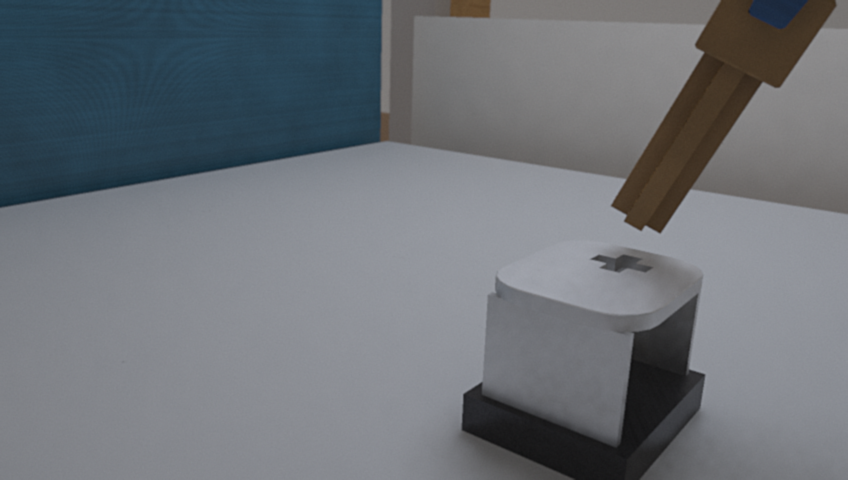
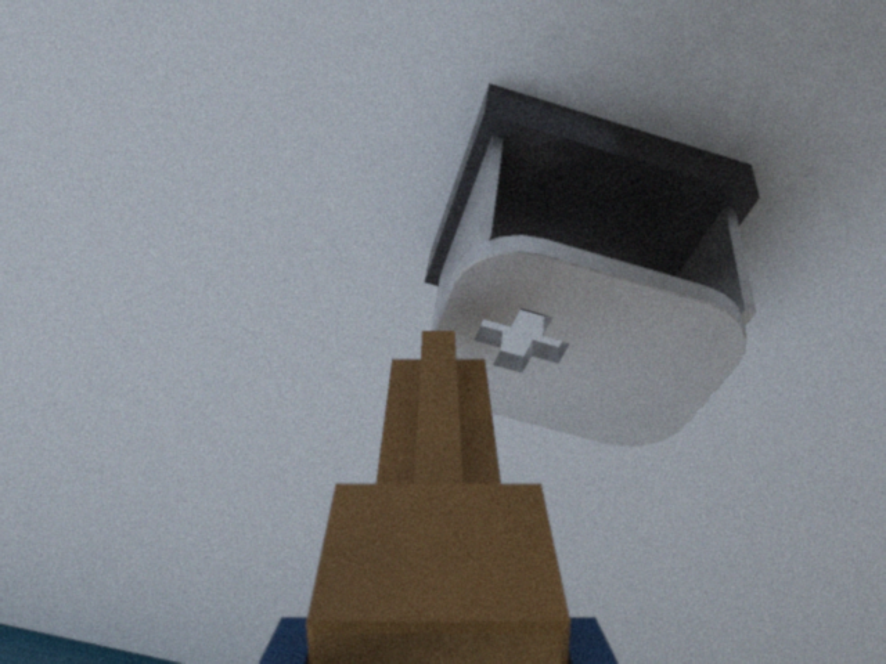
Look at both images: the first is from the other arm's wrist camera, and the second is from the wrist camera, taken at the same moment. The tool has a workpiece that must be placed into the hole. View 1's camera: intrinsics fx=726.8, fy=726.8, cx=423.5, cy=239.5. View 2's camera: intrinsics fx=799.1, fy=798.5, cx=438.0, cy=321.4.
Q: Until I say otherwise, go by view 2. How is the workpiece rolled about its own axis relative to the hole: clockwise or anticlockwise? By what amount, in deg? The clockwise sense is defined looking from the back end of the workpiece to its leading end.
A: Anticlockwise, 16.4°
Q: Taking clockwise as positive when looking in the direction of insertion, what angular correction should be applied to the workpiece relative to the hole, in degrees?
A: 16.4°
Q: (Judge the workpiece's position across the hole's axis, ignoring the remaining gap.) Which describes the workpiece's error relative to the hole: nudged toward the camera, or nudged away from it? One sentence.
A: It's nudged toward the camera.
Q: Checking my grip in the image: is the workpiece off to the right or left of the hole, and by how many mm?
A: Left, 19.5 mm
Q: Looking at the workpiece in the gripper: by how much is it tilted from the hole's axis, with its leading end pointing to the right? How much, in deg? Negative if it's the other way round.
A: -5.7
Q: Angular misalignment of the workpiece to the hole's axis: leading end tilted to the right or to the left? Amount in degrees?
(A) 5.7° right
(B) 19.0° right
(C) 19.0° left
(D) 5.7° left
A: D
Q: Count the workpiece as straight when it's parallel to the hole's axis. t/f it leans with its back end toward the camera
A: true
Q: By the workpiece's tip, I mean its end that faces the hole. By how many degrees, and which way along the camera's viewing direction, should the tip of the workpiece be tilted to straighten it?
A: 24.6° toward the camera
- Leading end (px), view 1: (636, 216)
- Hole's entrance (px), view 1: (621, 263)
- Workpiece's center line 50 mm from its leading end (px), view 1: (705, 109)
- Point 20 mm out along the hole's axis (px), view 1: (627, 213)
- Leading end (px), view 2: (438, 373)
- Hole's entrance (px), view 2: (521, 342)
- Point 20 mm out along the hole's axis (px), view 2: (516, 404)
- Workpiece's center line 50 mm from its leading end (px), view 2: (438, 492)
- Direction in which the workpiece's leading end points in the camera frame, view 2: [0.00, -0.38, 0.93]
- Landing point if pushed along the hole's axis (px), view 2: (445, 330)
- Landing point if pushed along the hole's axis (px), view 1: (632, 250)
